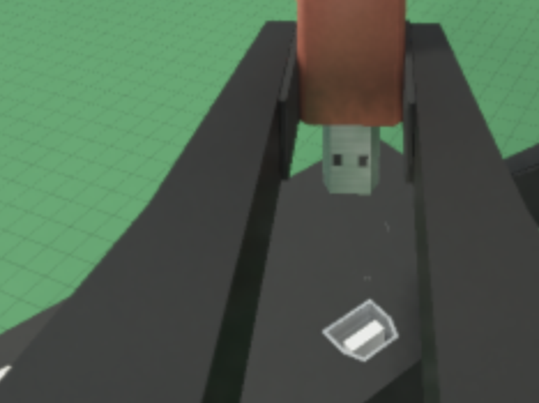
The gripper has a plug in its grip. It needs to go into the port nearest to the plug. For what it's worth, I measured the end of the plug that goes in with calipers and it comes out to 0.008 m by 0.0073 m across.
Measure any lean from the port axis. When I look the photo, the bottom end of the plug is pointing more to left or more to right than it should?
left
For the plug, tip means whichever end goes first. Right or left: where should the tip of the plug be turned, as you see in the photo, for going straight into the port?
right
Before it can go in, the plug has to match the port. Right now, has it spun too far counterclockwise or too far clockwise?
clockwise
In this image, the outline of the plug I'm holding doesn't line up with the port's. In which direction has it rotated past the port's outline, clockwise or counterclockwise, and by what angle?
Clockwise, 39°.
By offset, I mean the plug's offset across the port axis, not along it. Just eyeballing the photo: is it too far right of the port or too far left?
It's too far right.
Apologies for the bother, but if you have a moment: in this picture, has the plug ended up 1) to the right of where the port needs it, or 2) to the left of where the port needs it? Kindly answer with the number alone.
1
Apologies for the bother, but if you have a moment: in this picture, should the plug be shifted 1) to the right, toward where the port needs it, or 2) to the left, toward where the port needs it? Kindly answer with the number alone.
2
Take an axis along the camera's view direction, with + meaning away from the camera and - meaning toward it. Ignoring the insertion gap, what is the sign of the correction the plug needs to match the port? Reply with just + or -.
+
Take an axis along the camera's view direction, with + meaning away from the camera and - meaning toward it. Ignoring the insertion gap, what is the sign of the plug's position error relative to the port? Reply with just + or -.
-
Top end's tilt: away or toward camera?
away
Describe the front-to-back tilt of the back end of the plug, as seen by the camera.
Leaning away from the camera
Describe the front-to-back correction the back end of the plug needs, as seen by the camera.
Leaning toward the camera
